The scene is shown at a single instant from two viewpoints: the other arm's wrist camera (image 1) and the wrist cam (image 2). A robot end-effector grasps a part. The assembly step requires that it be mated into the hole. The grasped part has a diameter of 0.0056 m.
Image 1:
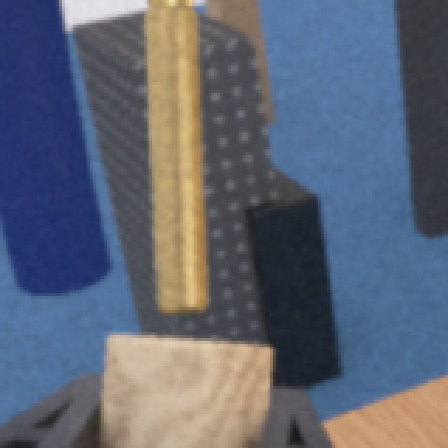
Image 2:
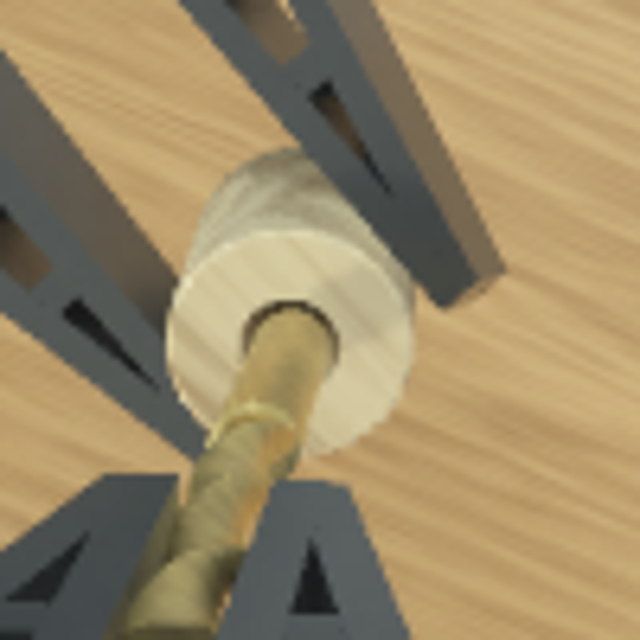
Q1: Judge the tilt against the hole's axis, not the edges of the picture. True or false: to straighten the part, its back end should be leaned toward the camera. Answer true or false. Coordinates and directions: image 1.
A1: false

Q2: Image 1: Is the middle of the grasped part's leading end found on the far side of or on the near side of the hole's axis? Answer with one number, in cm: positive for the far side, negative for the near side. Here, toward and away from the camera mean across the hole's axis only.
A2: -0.05

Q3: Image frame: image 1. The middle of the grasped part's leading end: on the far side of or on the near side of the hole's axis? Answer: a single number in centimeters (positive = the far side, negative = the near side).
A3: -0.05

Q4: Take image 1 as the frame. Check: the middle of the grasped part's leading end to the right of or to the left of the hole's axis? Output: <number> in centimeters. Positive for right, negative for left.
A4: -0.12

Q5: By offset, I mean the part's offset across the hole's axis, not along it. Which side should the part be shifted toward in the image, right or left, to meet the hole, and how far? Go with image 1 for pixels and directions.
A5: Right, 1.2 mm

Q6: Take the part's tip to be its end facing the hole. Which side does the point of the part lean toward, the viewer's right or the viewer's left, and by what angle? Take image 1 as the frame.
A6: The viewer's right, 7°
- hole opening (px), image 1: (191, 341)
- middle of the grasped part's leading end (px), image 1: (182, 310)
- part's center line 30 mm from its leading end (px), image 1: (172, 35)
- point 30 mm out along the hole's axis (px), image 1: (212, 75)
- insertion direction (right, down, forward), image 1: [-0.08, 1.00, -0.01]
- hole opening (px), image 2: (289, 347)
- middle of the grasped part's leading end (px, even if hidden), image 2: (292, 347)
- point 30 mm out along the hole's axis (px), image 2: (260, 508)
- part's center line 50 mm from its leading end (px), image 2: (227, 519)
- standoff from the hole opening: 0.34 cm
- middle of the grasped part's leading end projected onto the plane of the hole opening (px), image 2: (294, 331)
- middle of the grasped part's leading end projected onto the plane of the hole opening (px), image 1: (180, 340)

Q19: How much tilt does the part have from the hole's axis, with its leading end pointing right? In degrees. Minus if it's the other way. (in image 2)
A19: 2

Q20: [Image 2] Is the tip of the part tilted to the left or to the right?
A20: The tip is tilted to the right.
